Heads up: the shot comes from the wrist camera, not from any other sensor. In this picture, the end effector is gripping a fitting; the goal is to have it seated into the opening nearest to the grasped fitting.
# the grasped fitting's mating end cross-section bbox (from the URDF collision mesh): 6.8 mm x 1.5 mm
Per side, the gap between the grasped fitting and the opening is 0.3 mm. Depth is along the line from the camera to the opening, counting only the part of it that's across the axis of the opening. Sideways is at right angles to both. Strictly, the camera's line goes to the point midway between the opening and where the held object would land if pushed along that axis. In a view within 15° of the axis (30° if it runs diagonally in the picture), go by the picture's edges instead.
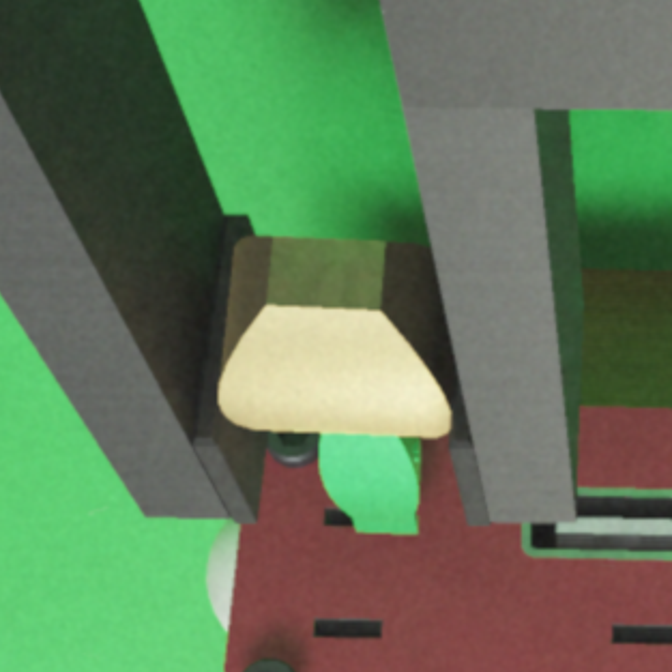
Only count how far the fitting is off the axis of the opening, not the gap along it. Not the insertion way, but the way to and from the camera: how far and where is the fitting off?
3.4 mm too close to the camera

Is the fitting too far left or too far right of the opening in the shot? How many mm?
Right, 2.9 mm

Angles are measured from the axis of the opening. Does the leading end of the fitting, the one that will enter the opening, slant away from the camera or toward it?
away

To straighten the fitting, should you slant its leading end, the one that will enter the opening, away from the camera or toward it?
toward

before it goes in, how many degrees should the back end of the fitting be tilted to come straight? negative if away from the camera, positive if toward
-4°
